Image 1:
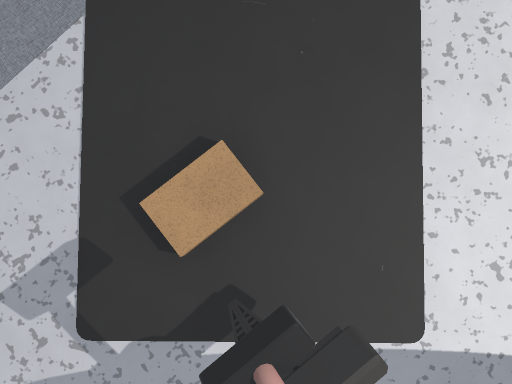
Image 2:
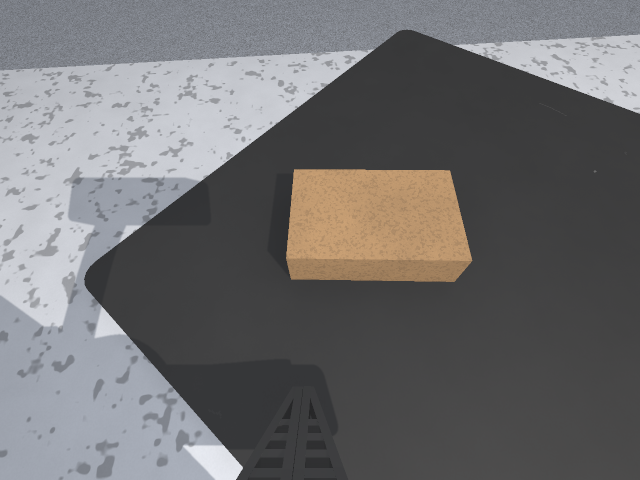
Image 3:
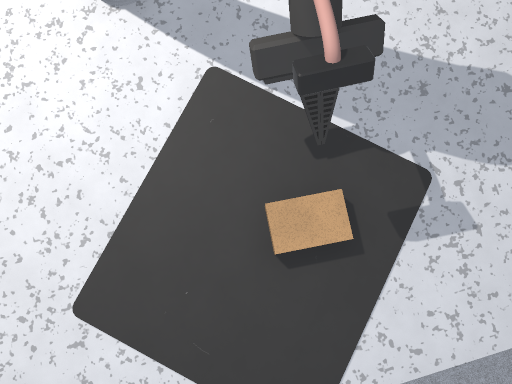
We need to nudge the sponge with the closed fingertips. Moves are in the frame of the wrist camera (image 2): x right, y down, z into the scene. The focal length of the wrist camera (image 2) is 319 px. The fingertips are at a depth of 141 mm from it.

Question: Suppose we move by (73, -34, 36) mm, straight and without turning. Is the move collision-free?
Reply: Yes.
